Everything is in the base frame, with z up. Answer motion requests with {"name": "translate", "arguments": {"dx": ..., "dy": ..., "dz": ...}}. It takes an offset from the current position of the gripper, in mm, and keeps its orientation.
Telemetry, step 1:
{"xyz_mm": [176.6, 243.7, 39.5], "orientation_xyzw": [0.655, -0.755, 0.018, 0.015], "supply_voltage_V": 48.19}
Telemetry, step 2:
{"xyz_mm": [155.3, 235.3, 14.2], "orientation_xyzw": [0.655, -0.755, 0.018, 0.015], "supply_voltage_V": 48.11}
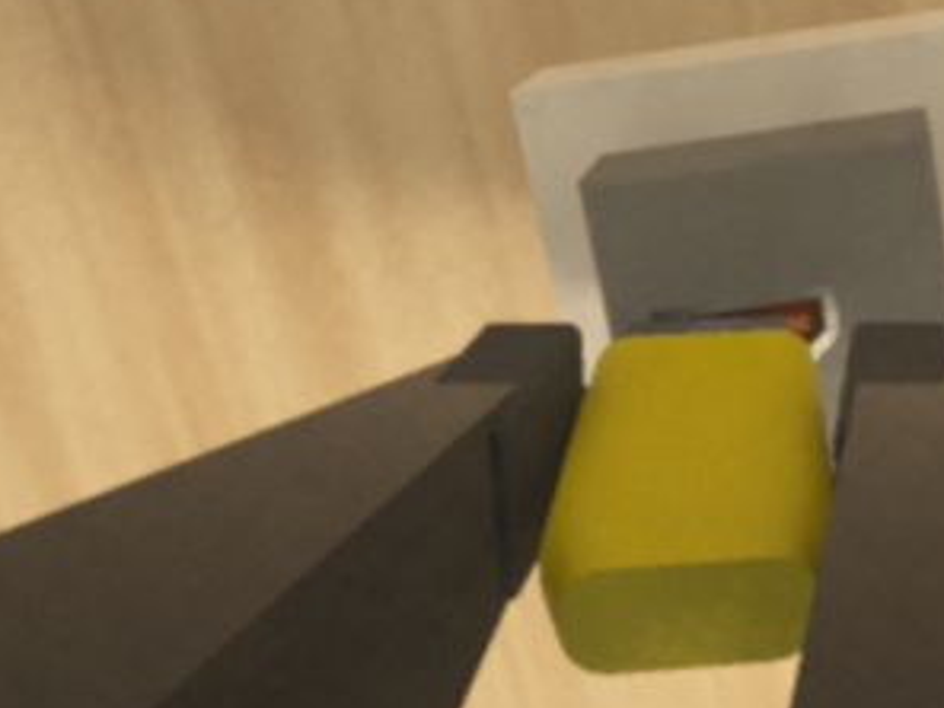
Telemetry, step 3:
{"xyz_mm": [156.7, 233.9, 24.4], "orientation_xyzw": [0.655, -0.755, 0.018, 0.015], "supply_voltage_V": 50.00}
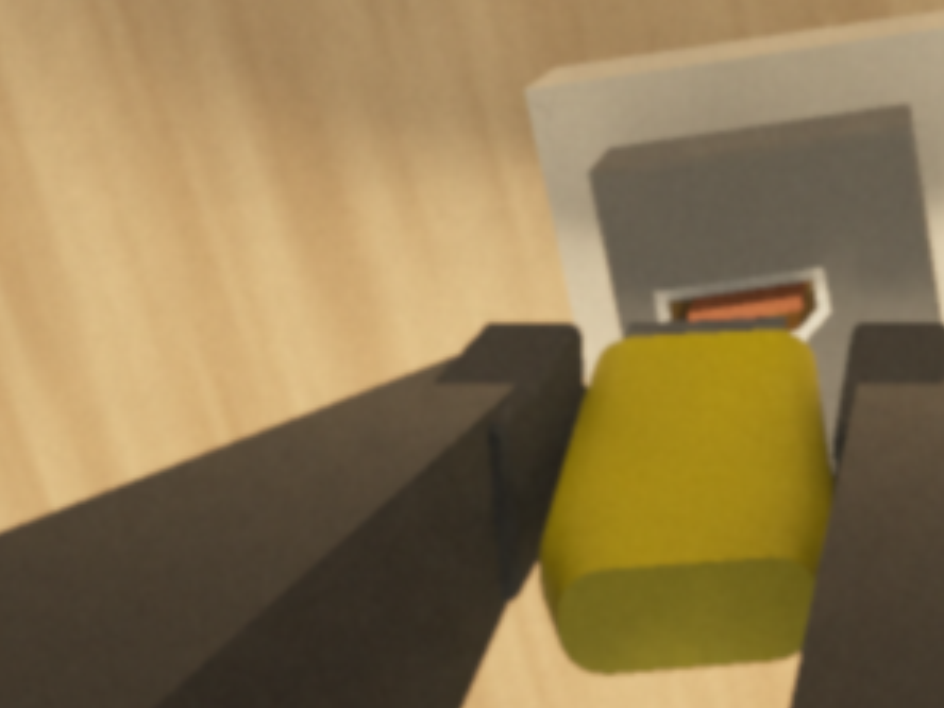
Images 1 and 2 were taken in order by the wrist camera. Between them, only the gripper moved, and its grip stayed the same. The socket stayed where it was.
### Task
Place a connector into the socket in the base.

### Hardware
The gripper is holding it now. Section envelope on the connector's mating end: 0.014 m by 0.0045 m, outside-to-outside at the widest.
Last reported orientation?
[0.655, -0.755, 0.018, 0.015]
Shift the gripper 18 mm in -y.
{"name": "translate", "arguments": {"dx": 0.0, "dy": -18.0, "dz": 0.0}}
